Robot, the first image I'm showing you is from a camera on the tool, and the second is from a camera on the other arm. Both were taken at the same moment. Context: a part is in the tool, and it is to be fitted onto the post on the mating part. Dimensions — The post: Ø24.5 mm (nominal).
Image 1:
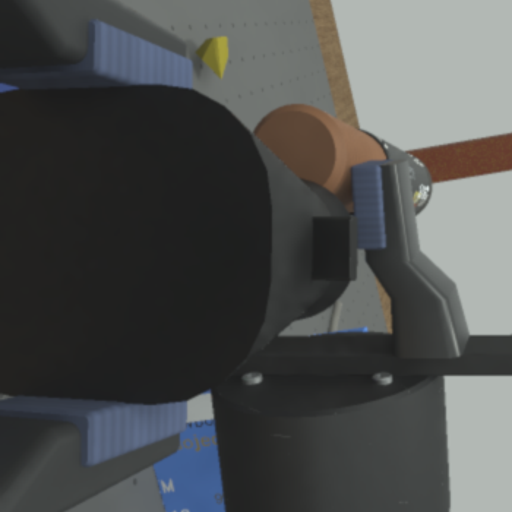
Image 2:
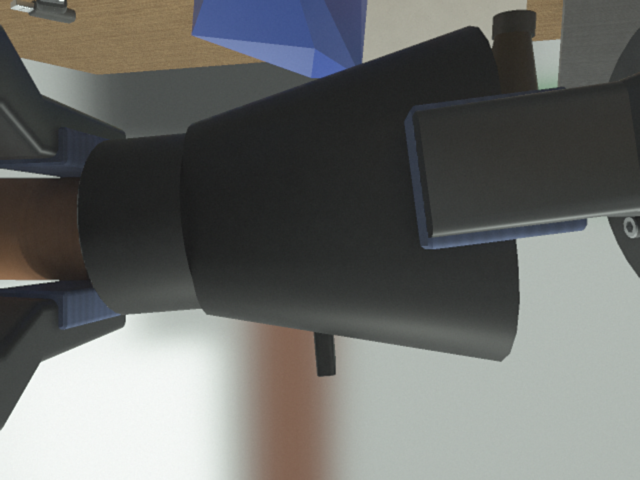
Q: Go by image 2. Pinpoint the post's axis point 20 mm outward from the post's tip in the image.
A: (238, 228)
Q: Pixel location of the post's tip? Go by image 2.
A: (154, 228)
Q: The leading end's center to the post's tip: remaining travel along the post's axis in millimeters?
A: 3 mm
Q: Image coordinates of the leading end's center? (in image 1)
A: (290, 249)
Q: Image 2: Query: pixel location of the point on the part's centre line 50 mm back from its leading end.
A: (385, 205)
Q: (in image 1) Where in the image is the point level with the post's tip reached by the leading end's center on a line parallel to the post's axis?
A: (295, 248)
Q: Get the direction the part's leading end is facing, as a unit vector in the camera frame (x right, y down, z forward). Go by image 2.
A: [-1.00, 0.08, 0.02]
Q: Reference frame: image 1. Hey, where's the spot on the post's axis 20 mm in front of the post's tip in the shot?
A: (258, 143)
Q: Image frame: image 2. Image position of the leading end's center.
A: (122, 227)
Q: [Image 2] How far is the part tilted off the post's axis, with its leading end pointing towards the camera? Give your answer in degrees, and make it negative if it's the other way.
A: +2.0
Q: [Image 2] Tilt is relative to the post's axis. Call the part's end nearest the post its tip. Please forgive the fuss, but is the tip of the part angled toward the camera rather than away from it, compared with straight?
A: Yes
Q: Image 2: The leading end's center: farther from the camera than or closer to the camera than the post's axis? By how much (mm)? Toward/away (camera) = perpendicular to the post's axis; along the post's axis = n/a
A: Closer, 22 mm
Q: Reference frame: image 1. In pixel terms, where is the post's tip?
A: (293, 154)
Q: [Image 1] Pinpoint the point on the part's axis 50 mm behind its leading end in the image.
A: (152, 245)
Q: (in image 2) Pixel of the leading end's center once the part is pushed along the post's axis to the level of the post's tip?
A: (106, 227)
